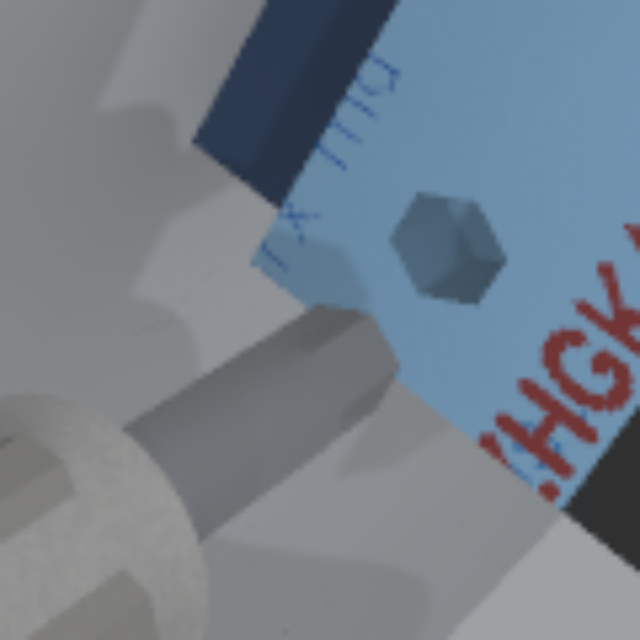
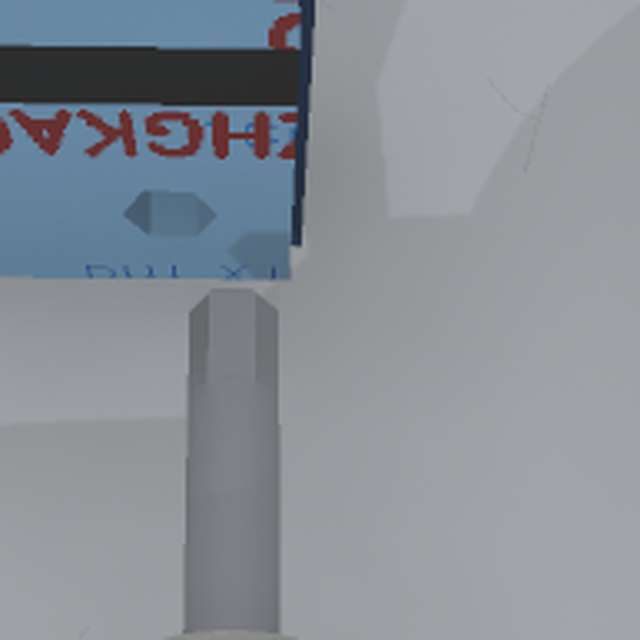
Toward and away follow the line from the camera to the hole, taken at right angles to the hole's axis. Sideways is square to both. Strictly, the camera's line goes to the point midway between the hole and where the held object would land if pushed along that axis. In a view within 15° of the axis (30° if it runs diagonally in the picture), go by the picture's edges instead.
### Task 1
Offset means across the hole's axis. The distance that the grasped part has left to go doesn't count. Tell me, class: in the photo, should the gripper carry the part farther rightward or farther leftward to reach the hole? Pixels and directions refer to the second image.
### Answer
It should carry it farther leftward.
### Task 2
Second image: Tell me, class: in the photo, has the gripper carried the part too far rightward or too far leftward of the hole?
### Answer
It has carried it too far rightward.
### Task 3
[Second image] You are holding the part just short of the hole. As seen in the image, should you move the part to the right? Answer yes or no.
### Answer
No
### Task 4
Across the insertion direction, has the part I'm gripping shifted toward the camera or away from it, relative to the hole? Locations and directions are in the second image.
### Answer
It has shifted toward the camera.
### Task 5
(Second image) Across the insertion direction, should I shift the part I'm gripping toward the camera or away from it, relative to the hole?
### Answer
I should shift it away from the camera.
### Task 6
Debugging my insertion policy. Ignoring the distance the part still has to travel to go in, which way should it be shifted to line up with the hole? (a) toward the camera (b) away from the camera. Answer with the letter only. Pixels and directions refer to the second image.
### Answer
b
